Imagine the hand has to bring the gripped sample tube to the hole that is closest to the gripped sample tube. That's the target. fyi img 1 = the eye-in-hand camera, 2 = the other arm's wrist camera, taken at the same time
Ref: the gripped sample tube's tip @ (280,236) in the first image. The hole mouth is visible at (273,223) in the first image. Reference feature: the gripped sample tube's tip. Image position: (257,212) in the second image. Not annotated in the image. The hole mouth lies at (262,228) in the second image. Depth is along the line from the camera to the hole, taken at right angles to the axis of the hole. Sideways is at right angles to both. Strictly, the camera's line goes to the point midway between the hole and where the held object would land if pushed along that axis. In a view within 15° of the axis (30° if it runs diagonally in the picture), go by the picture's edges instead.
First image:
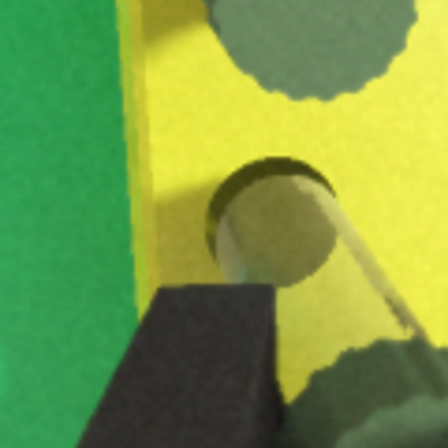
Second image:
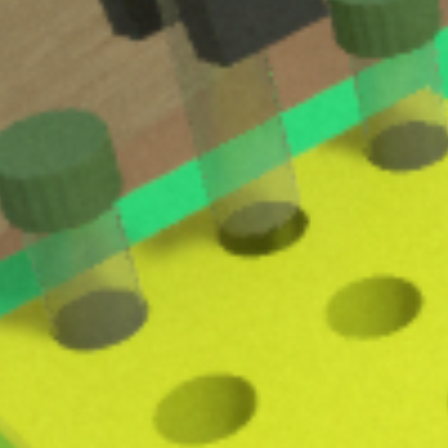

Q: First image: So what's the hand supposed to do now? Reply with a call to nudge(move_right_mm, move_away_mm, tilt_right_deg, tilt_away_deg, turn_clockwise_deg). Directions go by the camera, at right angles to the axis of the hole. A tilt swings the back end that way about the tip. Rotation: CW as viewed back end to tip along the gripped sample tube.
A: nudge(0.0, -0.4, 0, 0, 0)
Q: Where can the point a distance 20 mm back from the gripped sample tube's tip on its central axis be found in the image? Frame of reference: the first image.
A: (319,311)
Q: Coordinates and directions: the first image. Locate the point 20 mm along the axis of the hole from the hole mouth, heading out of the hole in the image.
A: (310,294)
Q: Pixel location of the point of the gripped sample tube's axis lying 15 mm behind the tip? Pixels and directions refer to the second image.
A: (237,129)
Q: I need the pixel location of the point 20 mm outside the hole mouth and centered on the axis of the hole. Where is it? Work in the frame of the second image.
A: (236,117)
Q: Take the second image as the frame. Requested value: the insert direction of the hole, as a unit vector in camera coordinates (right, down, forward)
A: [0.10, 0.84, 0.54]
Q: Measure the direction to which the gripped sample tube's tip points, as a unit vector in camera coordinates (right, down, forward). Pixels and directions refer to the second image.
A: [0.10, 0.84, 0.54]
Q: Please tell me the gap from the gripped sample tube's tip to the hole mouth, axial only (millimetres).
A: 3.2
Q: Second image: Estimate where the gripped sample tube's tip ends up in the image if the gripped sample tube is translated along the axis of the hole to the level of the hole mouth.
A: (261,229)
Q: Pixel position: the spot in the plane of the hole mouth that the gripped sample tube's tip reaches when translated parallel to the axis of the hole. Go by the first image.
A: (275,226)
